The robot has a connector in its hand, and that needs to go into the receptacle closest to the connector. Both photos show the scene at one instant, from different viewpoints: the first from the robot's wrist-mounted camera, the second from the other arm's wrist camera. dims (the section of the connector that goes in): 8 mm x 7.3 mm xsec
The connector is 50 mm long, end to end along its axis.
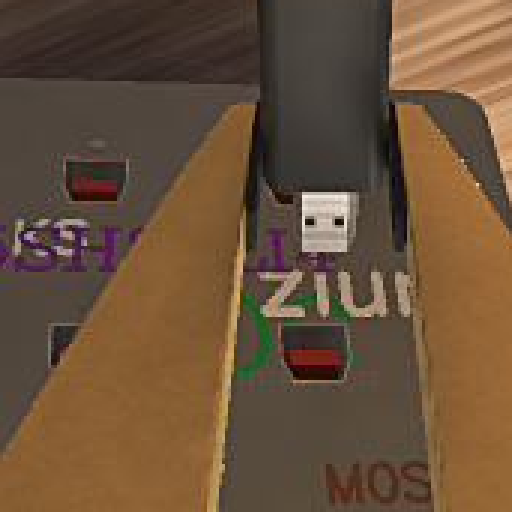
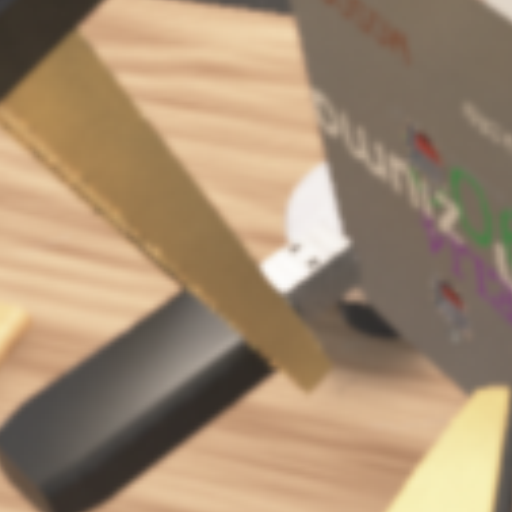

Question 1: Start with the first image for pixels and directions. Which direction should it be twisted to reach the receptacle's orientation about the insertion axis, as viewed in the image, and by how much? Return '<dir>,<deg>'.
counterclockwise,6
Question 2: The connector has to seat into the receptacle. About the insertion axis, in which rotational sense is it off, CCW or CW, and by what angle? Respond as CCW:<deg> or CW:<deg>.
CW:6
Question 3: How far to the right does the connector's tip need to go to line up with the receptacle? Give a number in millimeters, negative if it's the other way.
2.1
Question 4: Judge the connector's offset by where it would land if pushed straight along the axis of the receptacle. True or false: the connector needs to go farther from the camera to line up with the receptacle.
False
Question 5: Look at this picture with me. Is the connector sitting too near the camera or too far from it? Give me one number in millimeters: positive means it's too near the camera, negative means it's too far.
-7.4 mm
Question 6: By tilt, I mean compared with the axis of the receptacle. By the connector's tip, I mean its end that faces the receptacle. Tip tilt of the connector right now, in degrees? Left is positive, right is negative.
-8°
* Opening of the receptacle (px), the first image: x=316, y=353
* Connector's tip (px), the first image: x=325, y=229
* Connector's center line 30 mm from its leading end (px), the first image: x=325, y=53
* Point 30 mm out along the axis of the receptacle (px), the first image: x=349, y=197
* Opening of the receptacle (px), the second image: x=424, y=154
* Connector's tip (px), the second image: x=340, y=249
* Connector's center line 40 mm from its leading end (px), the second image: x=90, y=433
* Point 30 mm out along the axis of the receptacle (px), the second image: x=231, y=261
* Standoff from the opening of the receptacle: 15.1 mm
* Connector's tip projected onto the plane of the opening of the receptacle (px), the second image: x=432, y=197
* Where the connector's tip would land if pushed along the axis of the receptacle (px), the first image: x=310, y=303
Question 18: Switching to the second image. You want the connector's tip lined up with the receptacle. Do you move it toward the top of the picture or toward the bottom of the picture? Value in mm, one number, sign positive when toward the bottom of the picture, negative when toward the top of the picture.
-5.6
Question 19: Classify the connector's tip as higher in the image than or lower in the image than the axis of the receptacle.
Lower
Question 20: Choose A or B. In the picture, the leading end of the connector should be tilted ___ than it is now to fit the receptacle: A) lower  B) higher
A
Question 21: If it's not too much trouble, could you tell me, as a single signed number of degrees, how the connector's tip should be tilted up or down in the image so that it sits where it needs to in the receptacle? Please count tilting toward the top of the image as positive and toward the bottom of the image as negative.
-6°
